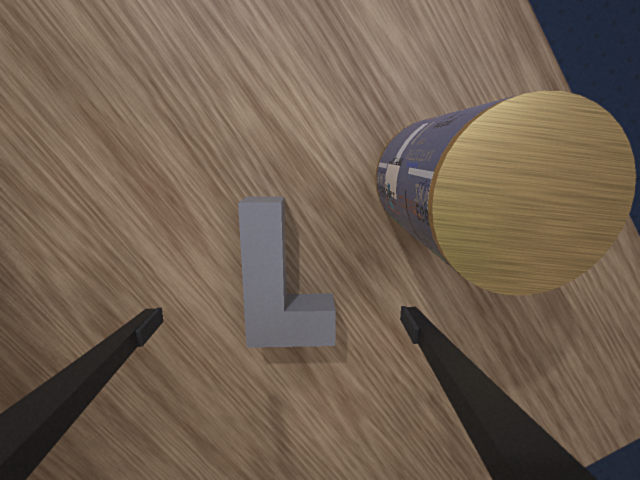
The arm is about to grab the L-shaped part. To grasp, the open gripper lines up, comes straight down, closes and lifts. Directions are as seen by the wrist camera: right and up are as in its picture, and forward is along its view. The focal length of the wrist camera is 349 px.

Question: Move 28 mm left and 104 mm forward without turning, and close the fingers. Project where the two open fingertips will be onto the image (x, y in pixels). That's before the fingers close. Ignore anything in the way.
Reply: (190, 282) and (326, 281)

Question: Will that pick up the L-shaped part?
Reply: Yes.
